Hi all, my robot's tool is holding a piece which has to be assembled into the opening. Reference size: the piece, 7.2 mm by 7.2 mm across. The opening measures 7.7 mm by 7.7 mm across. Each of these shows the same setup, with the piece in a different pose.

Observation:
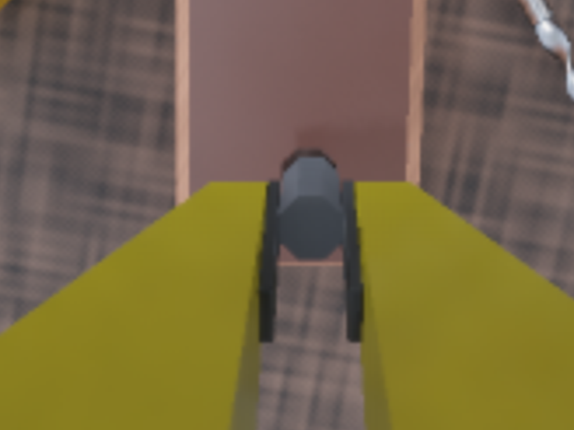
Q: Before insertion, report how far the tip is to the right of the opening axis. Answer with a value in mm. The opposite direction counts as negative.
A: 0.3
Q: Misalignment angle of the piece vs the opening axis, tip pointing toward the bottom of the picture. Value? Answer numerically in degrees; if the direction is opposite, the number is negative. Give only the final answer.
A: 0
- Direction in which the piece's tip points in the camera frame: [0.00, -0.21, 0.98]
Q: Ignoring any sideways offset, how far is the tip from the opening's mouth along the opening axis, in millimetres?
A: Can't tell exactly when looking along the axis: about 10 to 29 mm. A side view would help.

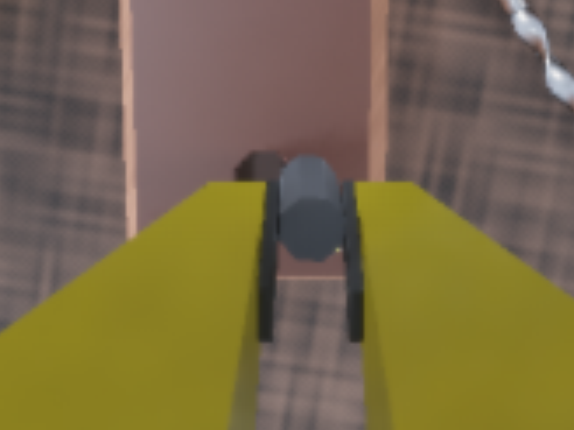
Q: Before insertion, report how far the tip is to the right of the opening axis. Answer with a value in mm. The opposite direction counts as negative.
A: 5.9
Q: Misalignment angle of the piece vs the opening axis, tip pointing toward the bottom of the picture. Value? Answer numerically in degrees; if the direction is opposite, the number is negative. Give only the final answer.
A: -1
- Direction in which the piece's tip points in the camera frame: [-0.02, -0.23, 0.97]
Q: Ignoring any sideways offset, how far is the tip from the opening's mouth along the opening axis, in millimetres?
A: Can't tell exactly when looking along the axis: about 0 to 15 mm. A side view would help.
